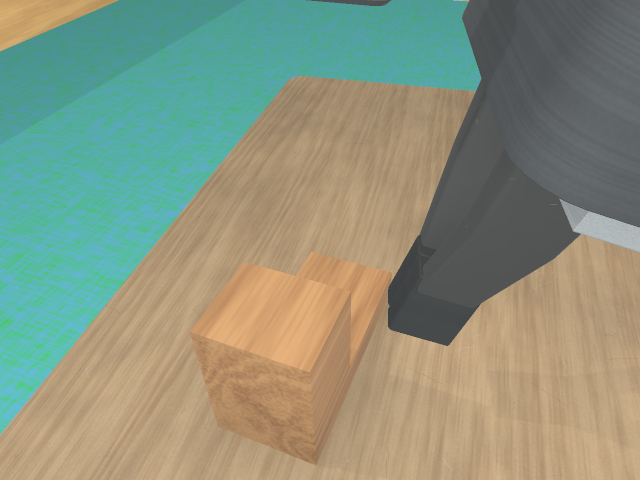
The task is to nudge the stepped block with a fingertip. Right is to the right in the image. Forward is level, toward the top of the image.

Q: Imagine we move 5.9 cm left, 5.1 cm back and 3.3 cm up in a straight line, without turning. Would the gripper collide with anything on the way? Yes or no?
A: Yes
